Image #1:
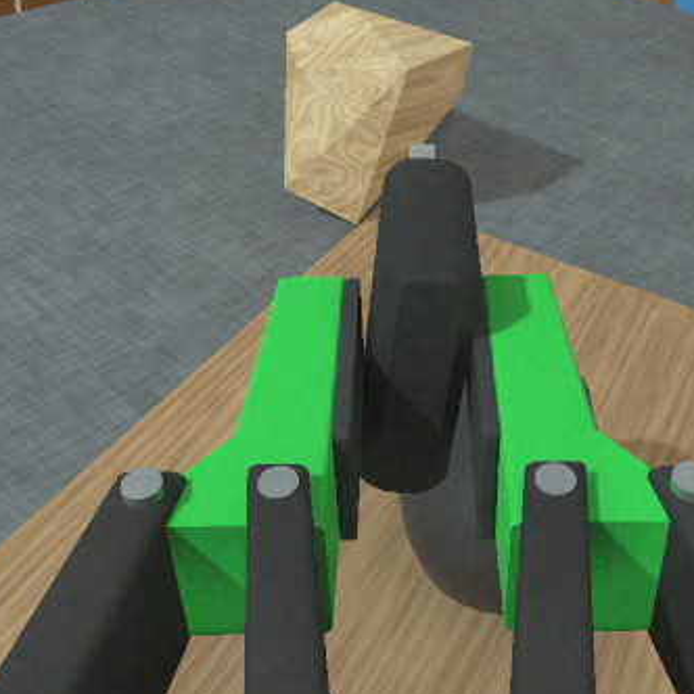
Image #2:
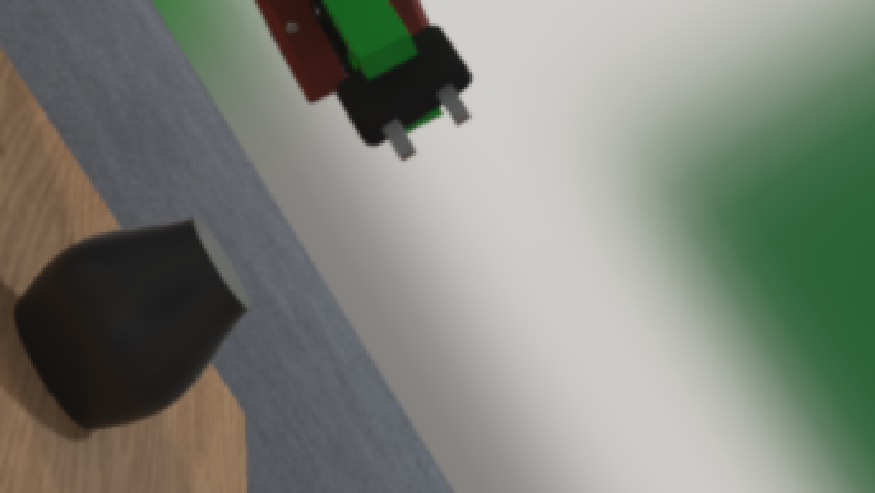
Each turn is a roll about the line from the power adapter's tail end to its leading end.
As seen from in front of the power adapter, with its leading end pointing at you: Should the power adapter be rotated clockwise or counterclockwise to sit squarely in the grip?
Clockwise
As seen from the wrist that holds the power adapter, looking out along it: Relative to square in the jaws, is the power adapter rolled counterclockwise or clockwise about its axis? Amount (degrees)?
7° clockwise
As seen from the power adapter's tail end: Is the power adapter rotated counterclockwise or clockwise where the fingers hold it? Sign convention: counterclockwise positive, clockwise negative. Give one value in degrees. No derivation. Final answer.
-7
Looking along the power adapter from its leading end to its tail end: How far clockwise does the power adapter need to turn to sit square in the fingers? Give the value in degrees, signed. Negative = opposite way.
7
